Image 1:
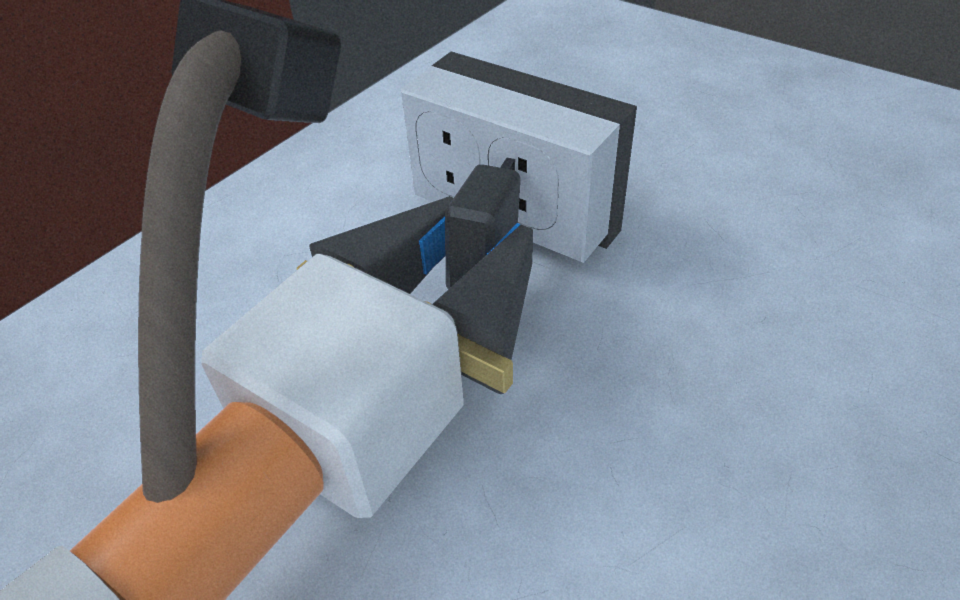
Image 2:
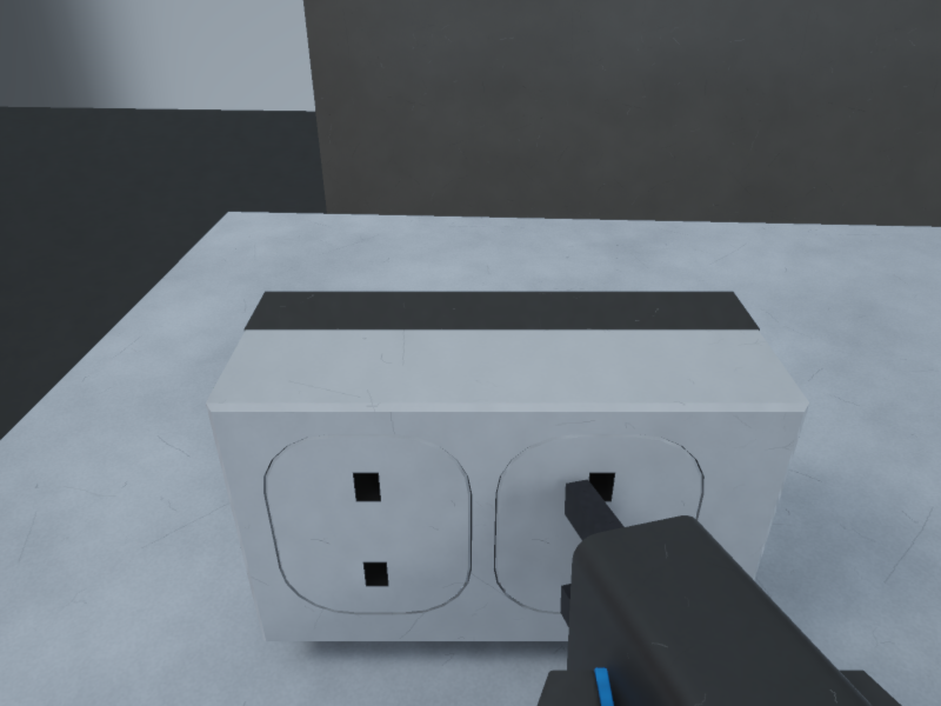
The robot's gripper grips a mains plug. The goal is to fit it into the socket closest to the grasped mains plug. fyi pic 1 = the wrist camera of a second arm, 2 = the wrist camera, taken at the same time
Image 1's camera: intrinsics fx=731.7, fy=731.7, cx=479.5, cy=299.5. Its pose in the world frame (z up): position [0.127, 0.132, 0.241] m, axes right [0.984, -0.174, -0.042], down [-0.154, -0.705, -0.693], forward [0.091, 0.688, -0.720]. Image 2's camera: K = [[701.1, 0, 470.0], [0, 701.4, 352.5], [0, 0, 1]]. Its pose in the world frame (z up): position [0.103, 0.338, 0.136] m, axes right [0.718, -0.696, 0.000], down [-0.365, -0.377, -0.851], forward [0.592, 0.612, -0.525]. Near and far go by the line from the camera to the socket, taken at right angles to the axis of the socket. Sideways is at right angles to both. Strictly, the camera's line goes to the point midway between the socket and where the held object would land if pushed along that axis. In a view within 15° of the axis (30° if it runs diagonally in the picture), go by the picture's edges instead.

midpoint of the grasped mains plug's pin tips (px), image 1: [509, 186]
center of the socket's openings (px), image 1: [522, 185]
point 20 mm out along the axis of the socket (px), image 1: [497, 210]
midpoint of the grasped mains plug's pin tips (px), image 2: [572, 546]
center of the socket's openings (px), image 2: [594, 532]
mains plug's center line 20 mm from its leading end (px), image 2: [624, 628]
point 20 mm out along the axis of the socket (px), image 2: [613, 627]
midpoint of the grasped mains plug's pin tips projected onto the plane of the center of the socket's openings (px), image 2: [569, 532]
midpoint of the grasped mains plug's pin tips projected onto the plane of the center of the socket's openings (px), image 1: [513, 182]

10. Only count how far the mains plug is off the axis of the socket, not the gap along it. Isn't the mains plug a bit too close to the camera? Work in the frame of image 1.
No

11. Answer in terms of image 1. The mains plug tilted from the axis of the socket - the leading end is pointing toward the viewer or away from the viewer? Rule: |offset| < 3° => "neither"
away

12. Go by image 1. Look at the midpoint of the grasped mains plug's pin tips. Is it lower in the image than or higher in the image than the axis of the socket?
higher

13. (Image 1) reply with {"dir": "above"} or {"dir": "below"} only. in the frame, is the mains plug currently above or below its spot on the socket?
{"dir": "above"}

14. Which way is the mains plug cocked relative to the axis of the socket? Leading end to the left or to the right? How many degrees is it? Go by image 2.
17° left

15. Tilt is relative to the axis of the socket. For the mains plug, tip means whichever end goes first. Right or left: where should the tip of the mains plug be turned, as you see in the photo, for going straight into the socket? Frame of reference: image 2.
right
